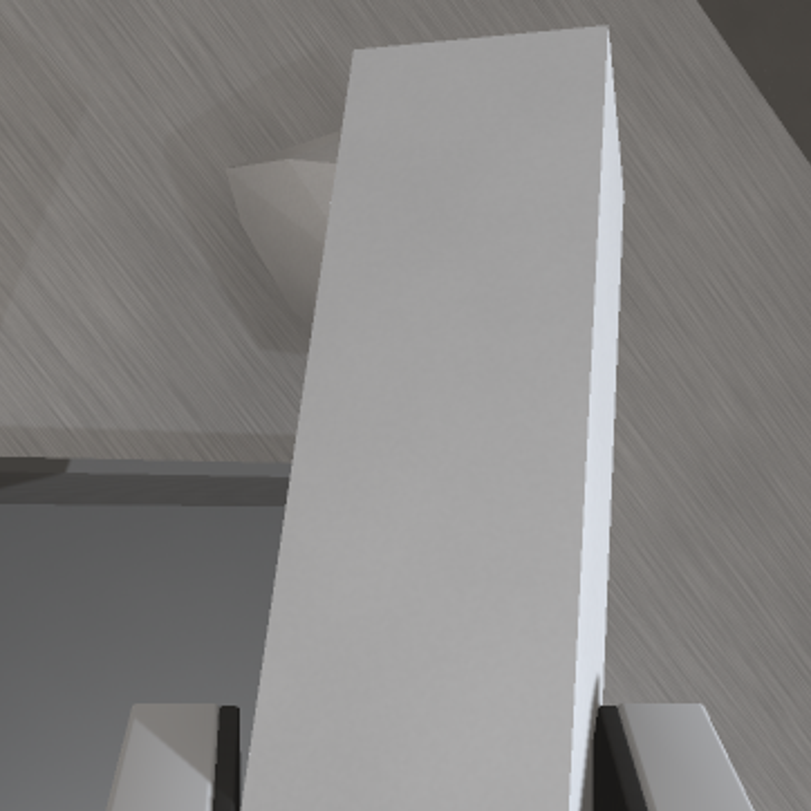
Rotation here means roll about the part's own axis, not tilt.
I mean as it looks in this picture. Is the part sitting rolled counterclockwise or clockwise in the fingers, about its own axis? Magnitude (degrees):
15 deg counterclockwise
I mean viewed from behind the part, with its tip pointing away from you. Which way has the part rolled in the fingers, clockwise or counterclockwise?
counterclockwise
